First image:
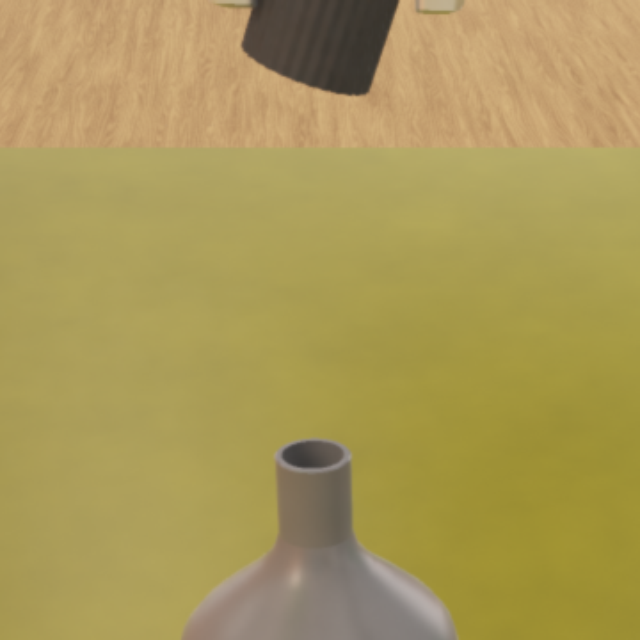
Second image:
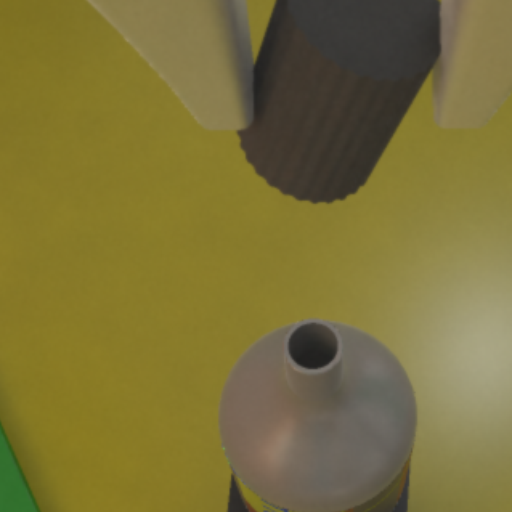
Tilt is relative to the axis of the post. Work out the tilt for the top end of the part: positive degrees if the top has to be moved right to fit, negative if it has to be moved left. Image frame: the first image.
-19°

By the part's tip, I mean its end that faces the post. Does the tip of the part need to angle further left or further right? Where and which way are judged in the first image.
Further right

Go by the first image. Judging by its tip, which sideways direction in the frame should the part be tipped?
Right

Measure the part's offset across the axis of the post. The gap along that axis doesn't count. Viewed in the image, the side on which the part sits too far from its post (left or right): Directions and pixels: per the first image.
Right

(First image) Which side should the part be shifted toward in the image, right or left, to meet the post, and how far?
Left, 1 mm

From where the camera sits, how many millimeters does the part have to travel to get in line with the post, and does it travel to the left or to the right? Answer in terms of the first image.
1 mm, to the left
